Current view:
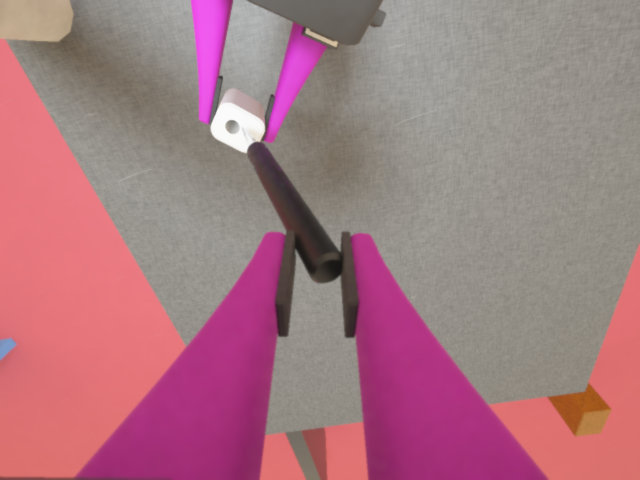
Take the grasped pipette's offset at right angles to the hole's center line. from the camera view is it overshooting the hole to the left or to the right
to the right
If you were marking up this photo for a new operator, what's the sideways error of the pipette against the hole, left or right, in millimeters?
Right, 4.3 mm
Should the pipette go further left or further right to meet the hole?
left
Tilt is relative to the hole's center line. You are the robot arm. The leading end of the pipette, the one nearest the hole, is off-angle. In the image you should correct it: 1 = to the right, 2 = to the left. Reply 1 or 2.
1
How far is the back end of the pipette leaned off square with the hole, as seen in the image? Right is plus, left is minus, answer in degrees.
11°
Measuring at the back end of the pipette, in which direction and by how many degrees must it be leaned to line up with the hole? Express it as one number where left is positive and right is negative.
+11°
